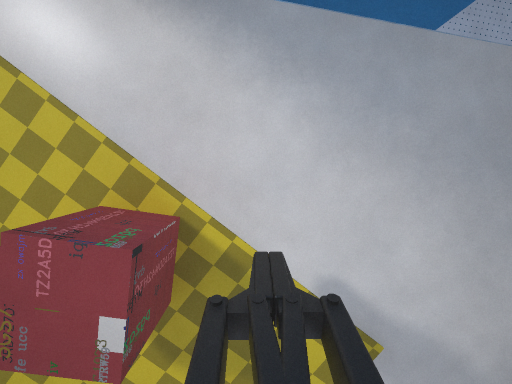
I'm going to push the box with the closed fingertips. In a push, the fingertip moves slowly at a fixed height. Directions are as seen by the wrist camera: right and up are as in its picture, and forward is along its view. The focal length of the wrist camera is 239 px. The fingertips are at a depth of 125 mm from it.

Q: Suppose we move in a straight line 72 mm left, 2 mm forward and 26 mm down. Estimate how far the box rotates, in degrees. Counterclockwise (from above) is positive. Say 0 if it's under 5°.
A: -28

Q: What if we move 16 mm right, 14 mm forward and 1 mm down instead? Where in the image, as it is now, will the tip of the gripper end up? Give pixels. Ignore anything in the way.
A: [295, 257]

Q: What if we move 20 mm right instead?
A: [306, 263]

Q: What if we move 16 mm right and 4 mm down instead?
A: [298, 272]

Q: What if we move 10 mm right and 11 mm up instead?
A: [287, 243]
